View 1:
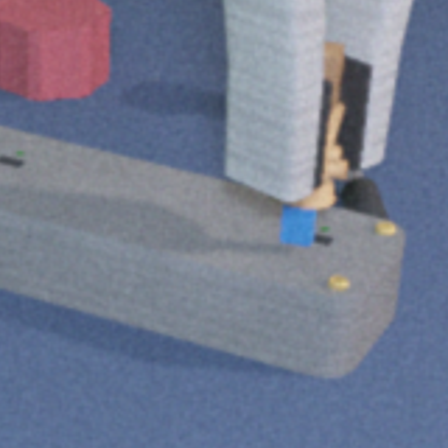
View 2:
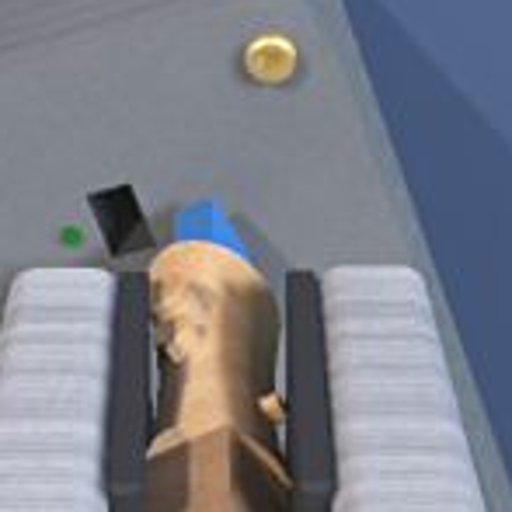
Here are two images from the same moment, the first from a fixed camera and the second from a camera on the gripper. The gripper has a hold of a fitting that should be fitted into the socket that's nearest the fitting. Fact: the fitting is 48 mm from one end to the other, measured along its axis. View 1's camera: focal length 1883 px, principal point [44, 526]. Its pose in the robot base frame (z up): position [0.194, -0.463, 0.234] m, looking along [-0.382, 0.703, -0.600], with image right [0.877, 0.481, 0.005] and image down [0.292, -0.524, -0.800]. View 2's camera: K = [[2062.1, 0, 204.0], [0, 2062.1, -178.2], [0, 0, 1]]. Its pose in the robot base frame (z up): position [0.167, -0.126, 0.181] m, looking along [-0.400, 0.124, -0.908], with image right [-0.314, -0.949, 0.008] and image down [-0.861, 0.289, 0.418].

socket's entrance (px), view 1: [316, 238]
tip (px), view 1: [296, 240]
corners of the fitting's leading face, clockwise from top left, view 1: [283, 234], [313, 239], [310, 247], [279, 242]
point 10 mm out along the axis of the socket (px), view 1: [320, 200]
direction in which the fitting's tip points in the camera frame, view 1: [0.00, 0.79, 0.61]
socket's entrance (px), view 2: [121, 220]
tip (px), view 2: [210, 231]
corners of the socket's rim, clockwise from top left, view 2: [85, 194], [130, 182], [157, 246], [112, 258]
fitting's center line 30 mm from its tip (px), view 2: [218, 458]
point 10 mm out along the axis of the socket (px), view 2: [118, 287]
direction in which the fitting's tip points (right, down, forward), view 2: [-0.02, -0.42, 0.91]
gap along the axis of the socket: 2.6 mm
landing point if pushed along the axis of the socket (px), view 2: [210, 214]
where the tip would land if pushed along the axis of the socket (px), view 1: [295, 250]
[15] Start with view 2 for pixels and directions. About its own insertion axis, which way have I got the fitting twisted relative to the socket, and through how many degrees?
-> Counterclockwise, through 10 degrees.
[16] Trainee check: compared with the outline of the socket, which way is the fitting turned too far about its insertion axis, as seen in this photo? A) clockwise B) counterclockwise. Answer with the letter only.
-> B
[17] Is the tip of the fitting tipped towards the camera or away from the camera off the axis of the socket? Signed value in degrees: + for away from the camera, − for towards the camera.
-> 0
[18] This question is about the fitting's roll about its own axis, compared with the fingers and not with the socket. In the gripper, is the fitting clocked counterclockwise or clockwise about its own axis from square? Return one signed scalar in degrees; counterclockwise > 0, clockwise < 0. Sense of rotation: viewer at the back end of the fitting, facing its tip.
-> 28
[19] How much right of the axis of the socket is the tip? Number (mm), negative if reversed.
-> 8.3
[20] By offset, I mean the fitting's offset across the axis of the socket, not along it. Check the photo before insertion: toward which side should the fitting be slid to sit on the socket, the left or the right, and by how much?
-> The left, 8.3 mm
